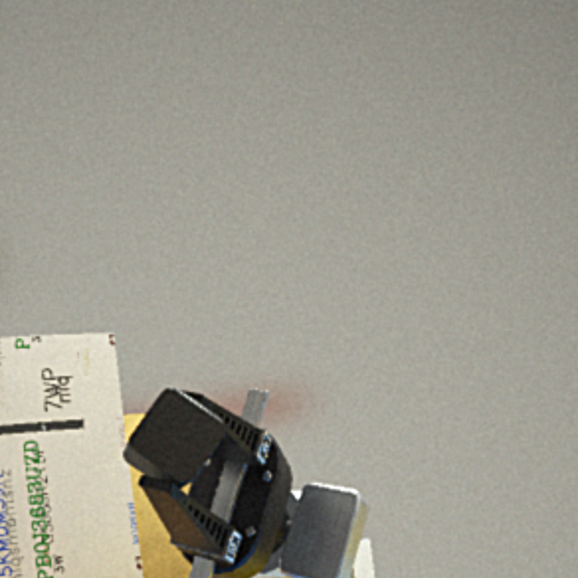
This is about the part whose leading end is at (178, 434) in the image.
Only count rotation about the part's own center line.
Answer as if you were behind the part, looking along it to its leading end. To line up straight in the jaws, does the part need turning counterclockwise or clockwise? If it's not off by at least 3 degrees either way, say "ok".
clockwise
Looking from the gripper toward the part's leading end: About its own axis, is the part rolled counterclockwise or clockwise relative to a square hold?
counterclockwise
